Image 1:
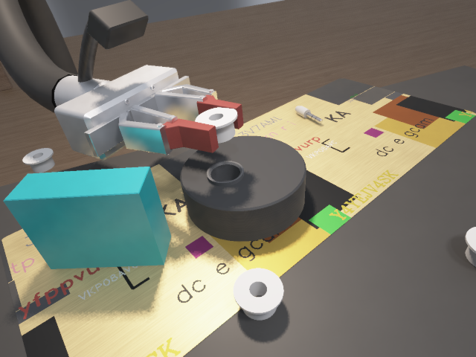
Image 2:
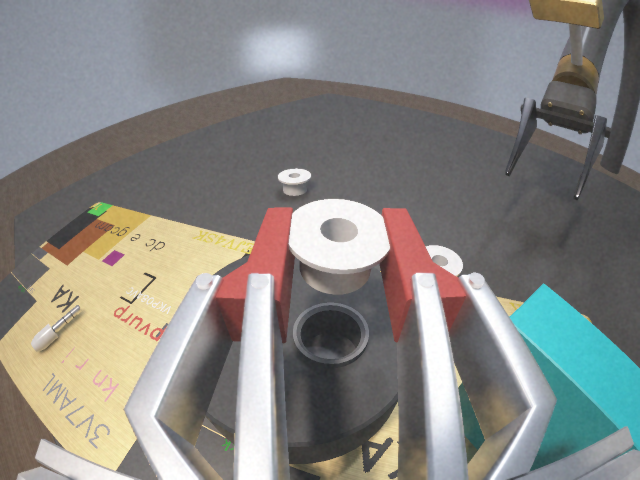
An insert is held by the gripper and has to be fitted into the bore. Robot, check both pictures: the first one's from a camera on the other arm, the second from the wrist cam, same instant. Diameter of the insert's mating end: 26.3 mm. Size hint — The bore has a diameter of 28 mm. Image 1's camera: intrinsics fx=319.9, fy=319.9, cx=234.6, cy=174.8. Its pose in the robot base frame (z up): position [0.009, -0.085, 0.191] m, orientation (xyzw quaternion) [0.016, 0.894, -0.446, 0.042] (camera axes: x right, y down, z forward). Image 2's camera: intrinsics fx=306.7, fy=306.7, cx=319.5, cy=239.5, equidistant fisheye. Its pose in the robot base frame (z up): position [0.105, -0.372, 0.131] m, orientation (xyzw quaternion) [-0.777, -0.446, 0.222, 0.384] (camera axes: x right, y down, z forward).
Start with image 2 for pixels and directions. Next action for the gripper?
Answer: Tilt the insert's back end 3 degrees left and 4 degrees to the far side, pivoting on its lower end. Shift the insert 0.6 mm left and 0.8 mm to the near side. Then slide it straight in.
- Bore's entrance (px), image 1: (225, 171)
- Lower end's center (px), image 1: (220, 135)
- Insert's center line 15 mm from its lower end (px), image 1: (216, 119)
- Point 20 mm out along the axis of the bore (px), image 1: (222, 153)
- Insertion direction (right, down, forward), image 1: [0.09, 0.80, 0.60]
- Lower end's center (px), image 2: (335, 266)
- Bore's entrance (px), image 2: (331, 331)
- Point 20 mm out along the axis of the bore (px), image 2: (332, 302)
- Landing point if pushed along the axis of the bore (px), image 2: (332, 329)
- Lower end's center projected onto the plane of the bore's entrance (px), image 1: (225, 172)
